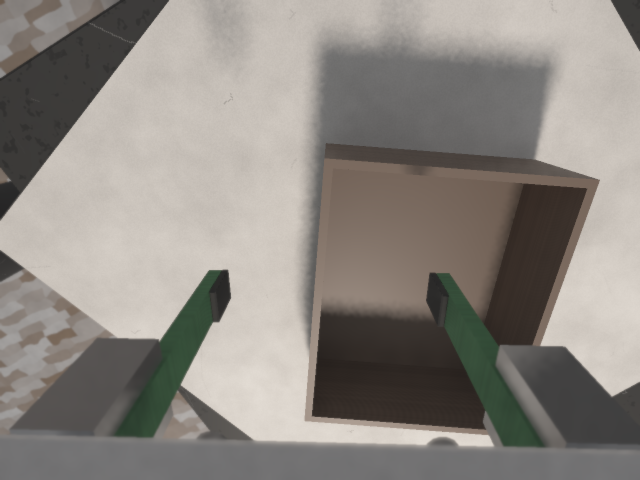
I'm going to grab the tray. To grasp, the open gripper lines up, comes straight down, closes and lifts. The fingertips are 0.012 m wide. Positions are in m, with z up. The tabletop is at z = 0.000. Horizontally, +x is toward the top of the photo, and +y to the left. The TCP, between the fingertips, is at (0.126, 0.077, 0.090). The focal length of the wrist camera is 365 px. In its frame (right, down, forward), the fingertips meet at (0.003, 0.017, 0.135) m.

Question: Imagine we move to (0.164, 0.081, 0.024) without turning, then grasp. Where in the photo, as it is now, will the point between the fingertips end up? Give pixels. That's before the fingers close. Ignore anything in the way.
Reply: (322, 152)

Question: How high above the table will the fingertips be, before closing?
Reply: 0.024 m

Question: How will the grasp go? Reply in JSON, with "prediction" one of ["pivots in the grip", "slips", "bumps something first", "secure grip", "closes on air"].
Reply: {"prediction": "bumps something first"}

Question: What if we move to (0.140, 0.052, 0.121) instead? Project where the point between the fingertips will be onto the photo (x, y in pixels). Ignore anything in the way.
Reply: (419, 292)

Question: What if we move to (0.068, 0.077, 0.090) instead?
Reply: (327, 403)
